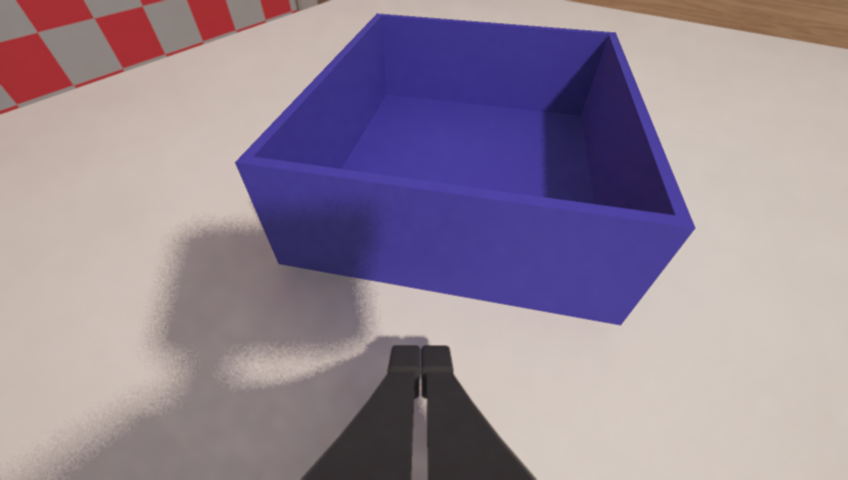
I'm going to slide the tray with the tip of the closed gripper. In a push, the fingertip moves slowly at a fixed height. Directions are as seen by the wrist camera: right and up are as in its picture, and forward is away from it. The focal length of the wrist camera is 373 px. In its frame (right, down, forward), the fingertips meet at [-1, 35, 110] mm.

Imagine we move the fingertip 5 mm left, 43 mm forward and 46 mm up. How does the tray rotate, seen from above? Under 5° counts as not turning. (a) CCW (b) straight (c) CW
c

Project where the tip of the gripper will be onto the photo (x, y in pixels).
[409, 213]

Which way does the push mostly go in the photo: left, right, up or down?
up

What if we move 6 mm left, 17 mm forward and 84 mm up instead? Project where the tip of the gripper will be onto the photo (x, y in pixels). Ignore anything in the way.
[403, 95]

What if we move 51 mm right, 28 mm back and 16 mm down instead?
[650, 470]
